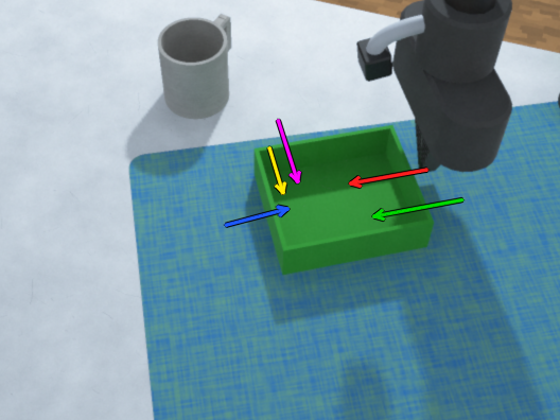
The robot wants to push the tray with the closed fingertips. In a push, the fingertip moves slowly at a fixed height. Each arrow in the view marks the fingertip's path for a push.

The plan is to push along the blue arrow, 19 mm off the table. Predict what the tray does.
It slides along with almost no turn.
